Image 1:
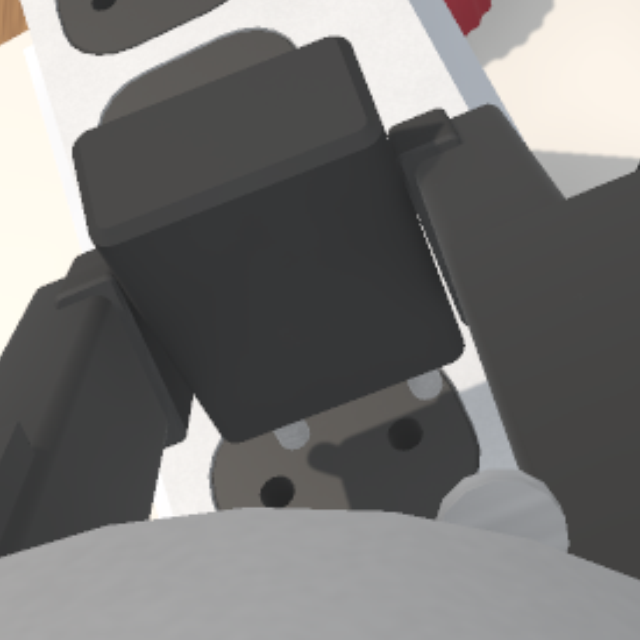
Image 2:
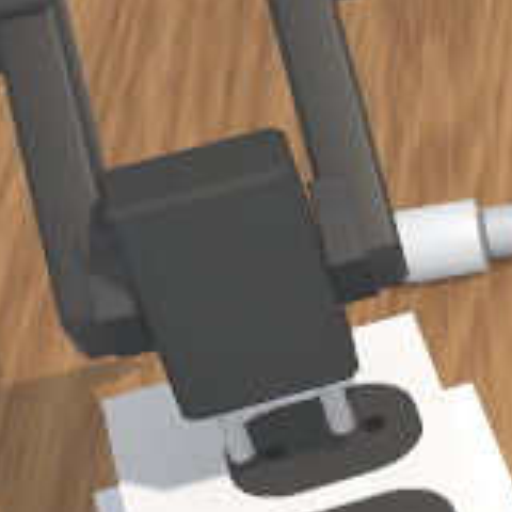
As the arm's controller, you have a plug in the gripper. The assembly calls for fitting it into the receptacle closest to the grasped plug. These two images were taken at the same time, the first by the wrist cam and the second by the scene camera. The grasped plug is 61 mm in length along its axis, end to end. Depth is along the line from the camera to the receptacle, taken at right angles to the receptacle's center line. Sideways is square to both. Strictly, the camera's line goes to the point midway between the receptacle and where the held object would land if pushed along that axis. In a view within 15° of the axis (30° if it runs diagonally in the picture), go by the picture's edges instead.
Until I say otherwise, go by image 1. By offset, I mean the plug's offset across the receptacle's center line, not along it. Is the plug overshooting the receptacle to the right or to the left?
right
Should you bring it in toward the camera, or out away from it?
In toward the camera
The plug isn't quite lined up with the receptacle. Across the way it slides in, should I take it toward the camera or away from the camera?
toward
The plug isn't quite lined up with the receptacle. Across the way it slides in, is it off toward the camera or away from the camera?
away
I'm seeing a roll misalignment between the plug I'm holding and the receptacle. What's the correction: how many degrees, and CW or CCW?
4° CCW
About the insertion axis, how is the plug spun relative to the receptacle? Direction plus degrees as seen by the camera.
CW 4°
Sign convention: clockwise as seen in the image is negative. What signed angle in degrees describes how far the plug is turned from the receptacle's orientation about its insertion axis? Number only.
-4
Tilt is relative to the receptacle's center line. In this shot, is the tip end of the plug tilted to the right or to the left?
It's tilted to the left.
